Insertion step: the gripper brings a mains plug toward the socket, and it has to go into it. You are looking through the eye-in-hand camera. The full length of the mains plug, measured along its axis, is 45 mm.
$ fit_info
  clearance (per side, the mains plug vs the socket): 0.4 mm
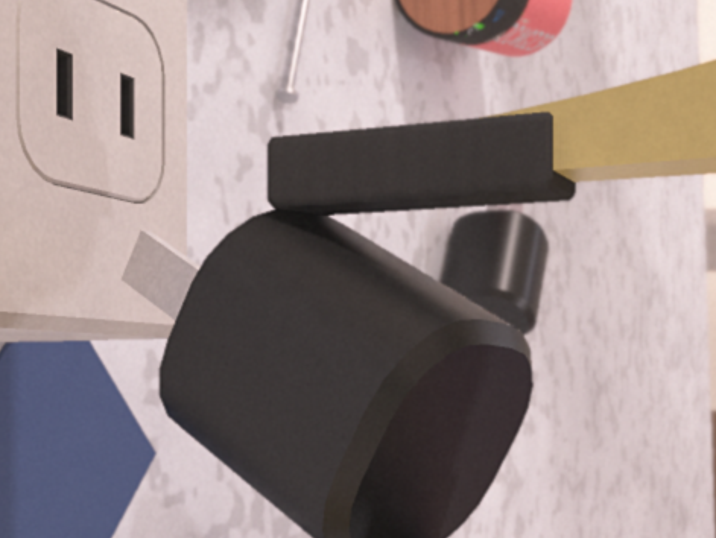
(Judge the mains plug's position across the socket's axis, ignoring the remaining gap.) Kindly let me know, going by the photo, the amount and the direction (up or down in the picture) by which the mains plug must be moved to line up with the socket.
Up, 20.3 mm

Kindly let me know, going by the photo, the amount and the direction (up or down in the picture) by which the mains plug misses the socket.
Down, 20.3 mm

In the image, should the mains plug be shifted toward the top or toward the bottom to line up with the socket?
Toward the top

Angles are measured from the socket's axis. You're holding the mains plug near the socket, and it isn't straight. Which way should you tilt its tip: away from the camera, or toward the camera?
toward

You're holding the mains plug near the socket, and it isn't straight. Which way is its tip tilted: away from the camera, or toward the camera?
away

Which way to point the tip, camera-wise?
Toward the camera.

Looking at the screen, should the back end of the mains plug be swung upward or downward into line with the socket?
upward

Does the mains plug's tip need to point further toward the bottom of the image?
Yes
